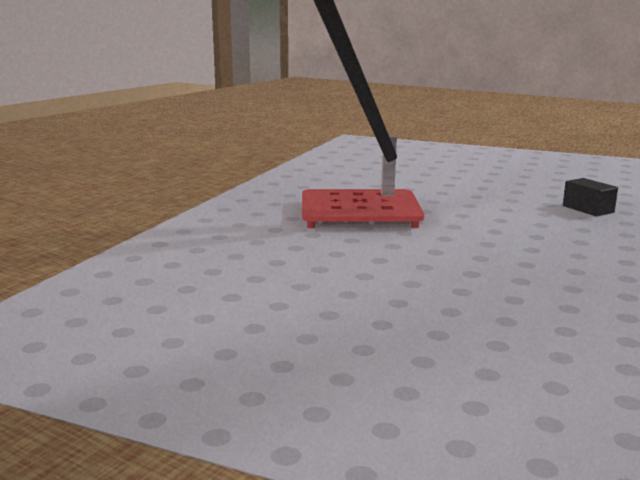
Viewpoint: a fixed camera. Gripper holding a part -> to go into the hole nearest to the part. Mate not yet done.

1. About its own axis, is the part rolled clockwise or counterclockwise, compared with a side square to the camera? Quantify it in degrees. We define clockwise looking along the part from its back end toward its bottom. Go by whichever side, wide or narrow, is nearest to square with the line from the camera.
Can't tell exactly from this view: probably between 21° clockwise and 17° counterclockwise. A closer look or another angle would help.

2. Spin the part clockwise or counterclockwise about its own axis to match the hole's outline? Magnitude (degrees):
Can't tell exactly from this view: probably between 32° clockwise and 7° counterclockwise. I'd look again from closer, or from another side.
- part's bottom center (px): (387,194)
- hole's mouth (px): (387,207)
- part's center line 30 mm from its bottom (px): (389,146)
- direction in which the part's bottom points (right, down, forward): [-0.01, 0.94, 0.33]
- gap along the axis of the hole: 8 mm
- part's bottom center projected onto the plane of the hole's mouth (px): (387,207)
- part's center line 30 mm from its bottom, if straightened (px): (389,146)
